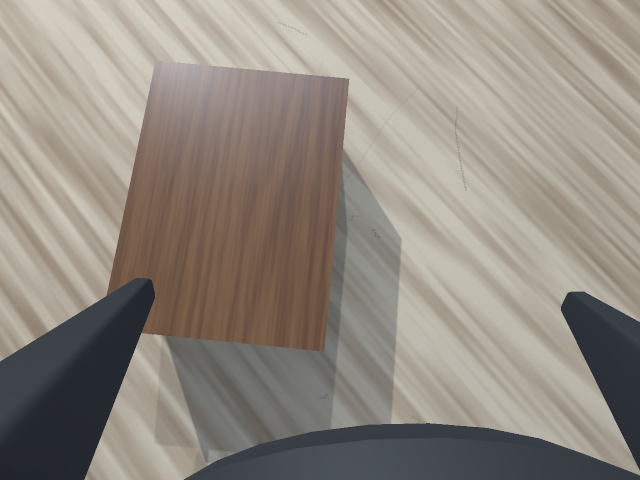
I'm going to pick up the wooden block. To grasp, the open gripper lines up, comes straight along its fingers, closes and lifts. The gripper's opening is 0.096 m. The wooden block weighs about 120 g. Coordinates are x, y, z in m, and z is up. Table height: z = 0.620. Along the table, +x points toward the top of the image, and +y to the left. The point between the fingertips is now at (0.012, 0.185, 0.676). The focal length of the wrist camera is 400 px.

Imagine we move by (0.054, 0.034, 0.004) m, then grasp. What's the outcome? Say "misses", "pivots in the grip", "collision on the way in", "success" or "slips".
misses
